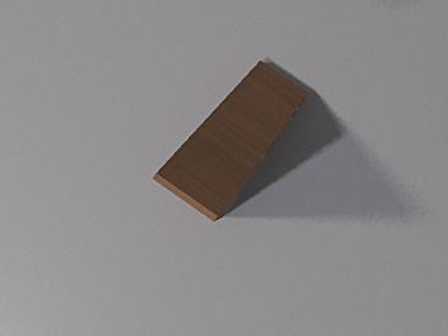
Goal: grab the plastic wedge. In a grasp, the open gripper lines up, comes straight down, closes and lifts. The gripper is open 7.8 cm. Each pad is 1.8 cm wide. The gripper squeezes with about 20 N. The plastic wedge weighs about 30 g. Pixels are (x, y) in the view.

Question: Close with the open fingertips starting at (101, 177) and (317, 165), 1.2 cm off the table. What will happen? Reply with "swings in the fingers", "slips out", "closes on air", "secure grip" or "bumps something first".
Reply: secure grip
